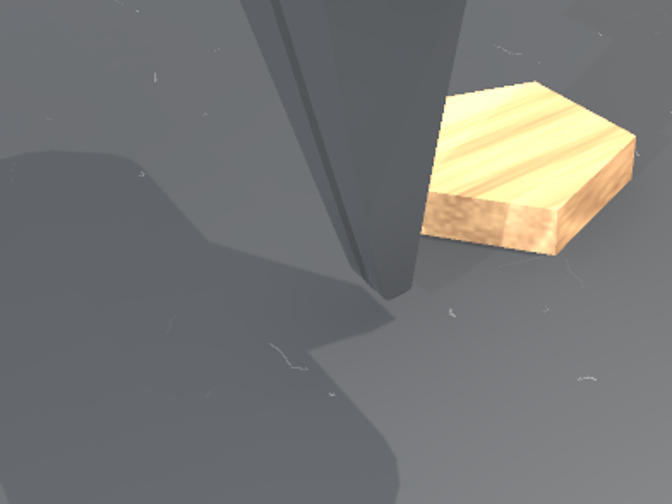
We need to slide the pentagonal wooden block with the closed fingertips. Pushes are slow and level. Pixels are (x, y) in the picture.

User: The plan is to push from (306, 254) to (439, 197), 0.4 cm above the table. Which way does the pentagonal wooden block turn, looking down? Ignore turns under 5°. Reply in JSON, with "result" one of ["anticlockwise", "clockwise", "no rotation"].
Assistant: {"result": "no rotation"}
